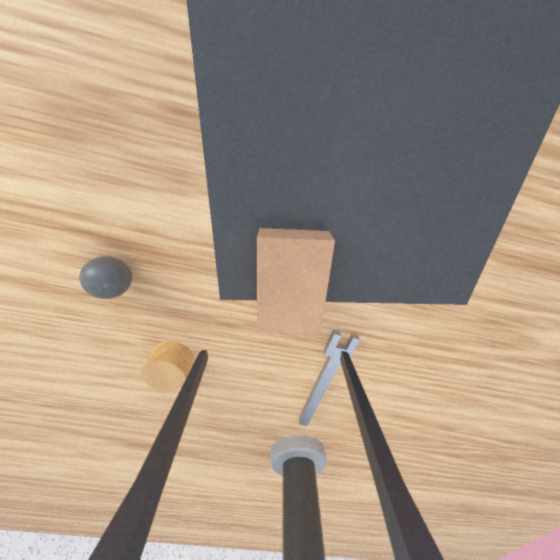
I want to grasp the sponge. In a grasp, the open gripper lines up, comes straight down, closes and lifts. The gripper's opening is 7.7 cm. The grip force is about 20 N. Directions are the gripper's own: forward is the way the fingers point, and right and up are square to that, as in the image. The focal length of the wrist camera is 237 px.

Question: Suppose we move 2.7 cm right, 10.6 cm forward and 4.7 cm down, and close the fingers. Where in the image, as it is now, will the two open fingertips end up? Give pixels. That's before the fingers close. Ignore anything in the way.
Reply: (266, 313) and (338, 314)

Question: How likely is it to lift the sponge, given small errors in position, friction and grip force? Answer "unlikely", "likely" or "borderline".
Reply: unlikely

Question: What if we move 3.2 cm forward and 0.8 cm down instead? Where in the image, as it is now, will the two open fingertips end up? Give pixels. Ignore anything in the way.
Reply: (221, 329) and (329, 330)
